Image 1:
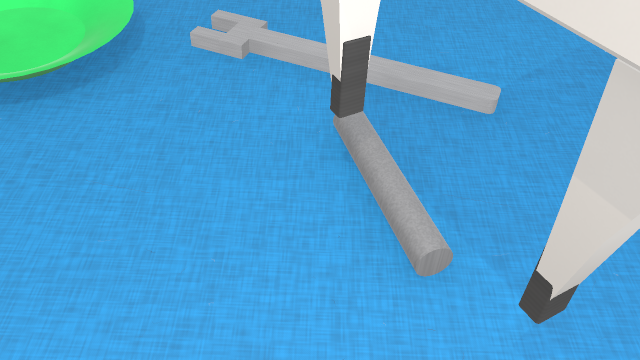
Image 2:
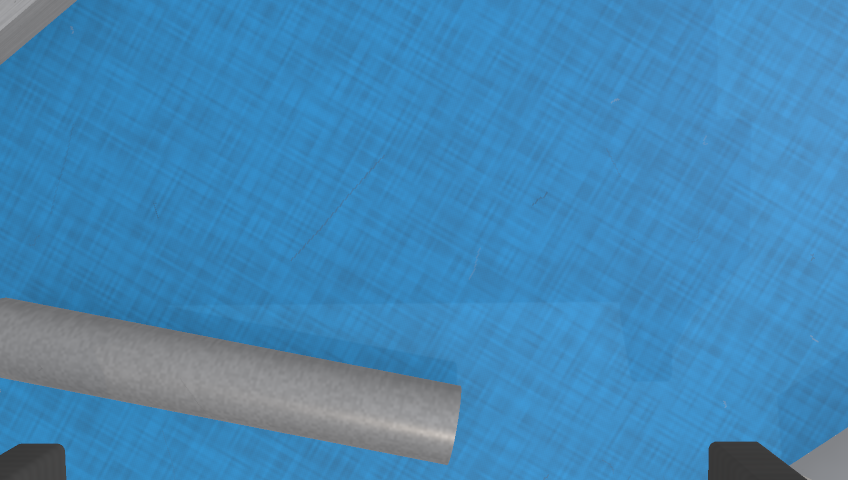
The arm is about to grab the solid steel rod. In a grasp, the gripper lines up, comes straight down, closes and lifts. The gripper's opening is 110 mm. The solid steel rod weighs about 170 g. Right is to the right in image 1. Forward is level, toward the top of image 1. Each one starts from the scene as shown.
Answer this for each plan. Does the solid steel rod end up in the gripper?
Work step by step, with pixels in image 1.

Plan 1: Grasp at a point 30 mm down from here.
Open fingertips: (347, 166) and (507, 346)
Their height above the table: 7 mm
Way in: a finger hits the solid steel rod at (357, 153).
Answer: No.

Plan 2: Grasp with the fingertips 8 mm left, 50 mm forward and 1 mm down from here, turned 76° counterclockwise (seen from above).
Open fingertips: (274, 132) and (505, 100)
Their height above the table: 36 mm
Way in: clear.
Between the pads: nothing. They close 19 mm short of it.
Answer: No.

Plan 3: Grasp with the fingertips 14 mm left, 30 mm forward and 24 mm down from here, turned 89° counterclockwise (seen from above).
Open fingertips: (266, 223) and (474, 150)
Their height above the table: 12 mm
Way in: clear.
The fingers overlap it by 4 mm from their tips.
They meet a corner or a slope.
That's too steep for friction to hold.
Answer: No.

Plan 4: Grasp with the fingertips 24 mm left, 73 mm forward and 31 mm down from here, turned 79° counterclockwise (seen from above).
Open fingertips: (245, 154) and (446, 117)
Their height above the table: 6 mm
Way in: clear.
The fingers overlap it by 10 mm from their tips.
Width at the pads: 16 mm
Once gripped, the pads press on it head-on.
Weight: about 170 g
Center of mass: (385, 180), 39 mm horizontally from the middle of where it's gripped
The pads can hold that.
Answer: Yes.

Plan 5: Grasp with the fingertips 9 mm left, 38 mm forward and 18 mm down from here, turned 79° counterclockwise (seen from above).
Open fingertips: (272, 185) and (496, 140)
Their height above the table: 19 mm
Way in: clear.
Between the pads: nothing. They close 3 mm short of it.
Answer: No.

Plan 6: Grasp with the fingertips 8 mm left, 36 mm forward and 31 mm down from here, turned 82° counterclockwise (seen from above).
Open fingertips: (275, 212) and (488, 160)
Their height above the table: 6 mm
Way in: clear.
The fingers overlap it by 10 mm from their tips.
Width at the pads: 16 mm
Once gripped, the pads press on it head-on.
Weight: about 170 g
Center of mass: (385, 180), 1 mm horizontally from the middle of where it's gripped
The pads can hold that.
Answer: Yes.

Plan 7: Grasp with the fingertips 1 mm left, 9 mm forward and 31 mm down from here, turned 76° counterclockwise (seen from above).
Open fingertips: (286, 251) and (524, 208)
Their height above the table: 6 mm
Way in: clear.
The fingers overlap it by 11 mm from their tips.
Width at the pads: 16 mm
Once gripped, the pads press on it head-on.
Weight: about 170 g
Center of mass: (385, 180), 29 mm horizontally from the middle of where it's gripped
The pads can hold that.
Answer: Yes.

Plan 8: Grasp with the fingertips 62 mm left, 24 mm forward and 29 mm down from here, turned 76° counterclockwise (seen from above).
Open fingertips: (143, 217) and (386, 178)
Their height above the table: 8 mm
Way in: a finger hits the solid steel rod at (393, 172).
Answer: No.
